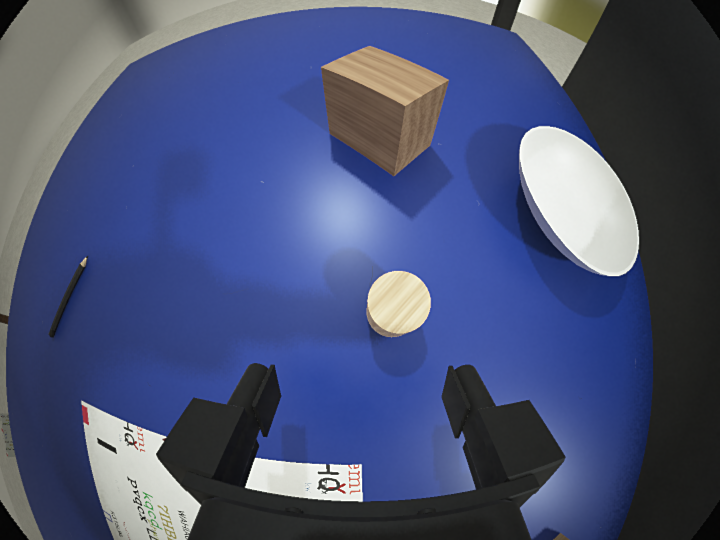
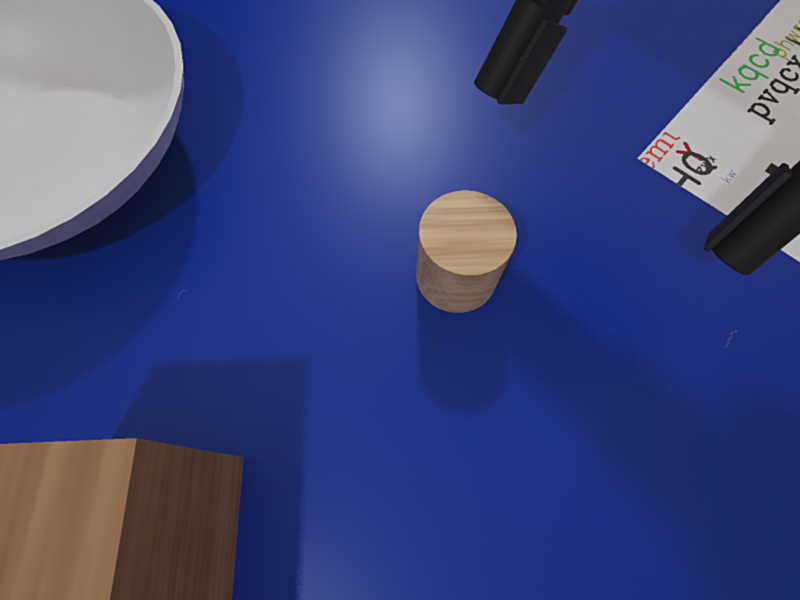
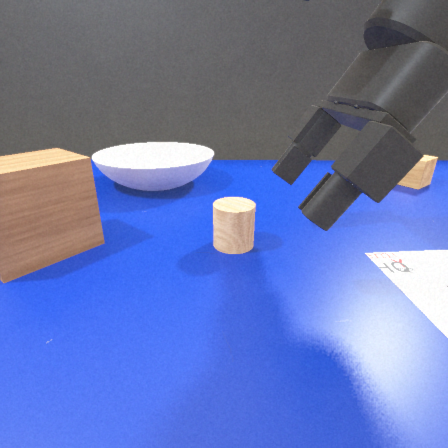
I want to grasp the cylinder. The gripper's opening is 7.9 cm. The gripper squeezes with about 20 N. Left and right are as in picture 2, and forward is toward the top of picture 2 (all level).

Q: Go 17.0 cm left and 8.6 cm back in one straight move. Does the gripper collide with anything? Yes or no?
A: Yes
